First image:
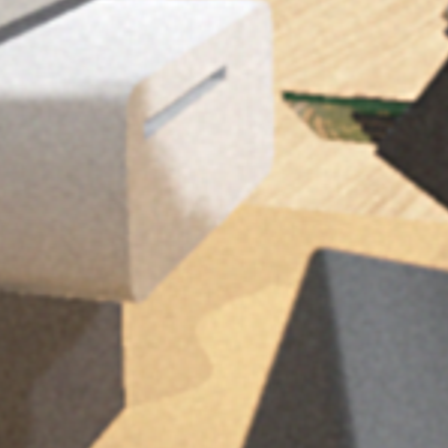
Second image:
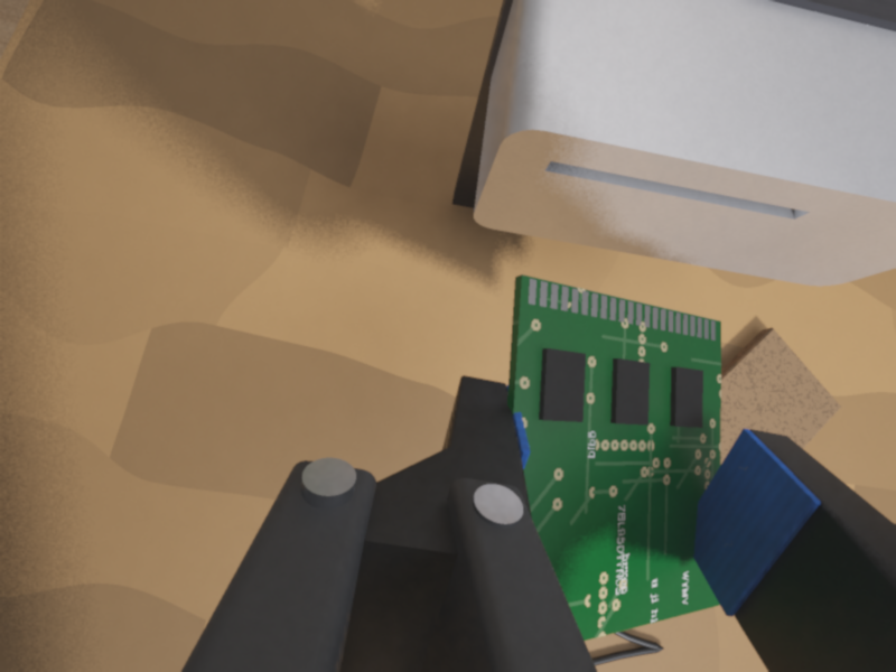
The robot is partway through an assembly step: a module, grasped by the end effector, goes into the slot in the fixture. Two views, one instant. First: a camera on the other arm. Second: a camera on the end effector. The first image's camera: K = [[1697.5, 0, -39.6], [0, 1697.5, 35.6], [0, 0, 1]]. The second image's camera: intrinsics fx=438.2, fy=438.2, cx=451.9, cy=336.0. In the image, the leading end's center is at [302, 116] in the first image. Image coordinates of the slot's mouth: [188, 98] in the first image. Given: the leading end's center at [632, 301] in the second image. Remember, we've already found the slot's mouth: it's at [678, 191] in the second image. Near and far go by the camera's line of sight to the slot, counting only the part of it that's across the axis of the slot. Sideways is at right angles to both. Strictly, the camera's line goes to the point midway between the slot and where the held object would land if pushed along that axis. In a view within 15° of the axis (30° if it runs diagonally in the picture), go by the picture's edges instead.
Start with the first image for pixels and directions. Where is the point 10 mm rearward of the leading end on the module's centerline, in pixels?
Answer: [364, 123]
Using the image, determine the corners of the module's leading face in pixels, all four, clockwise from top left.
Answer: [281, 90], [320, 130], [319, 139], [280, 100]
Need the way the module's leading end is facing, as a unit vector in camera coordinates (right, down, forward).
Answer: [-0.93, -0.09, 0.34]
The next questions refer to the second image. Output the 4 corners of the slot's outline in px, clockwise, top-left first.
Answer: [550, 161], [809, 212], [794, 219], [544, 170]
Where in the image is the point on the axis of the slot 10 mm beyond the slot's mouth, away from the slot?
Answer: [677, 244]
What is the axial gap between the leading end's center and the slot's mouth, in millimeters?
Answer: 21.3 mm
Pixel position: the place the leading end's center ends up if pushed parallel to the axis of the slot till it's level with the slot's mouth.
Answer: [638, 185]
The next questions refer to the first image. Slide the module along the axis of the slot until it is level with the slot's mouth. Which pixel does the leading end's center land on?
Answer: [175, 110]
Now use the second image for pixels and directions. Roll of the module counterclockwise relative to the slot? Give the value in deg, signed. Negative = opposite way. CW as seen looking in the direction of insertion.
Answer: -21
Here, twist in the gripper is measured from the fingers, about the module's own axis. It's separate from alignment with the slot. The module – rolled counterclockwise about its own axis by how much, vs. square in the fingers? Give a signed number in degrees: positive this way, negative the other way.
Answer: -22
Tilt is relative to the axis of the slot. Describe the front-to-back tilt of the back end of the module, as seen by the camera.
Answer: Leaning away from the camera
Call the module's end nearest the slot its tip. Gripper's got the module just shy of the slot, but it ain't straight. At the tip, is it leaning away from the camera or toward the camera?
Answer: Toward
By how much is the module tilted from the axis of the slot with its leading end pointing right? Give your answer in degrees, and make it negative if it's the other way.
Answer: -1
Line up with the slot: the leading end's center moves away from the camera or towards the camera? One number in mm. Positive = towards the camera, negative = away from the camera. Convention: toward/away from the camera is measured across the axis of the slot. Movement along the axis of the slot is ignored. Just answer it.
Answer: -3.4
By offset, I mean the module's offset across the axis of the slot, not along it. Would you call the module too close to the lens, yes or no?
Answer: Yes
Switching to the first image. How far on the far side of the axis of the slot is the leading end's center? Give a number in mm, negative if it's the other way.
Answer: -7.1
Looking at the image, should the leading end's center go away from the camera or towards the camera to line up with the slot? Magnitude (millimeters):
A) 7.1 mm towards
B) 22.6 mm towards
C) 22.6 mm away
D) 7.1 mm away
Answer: D
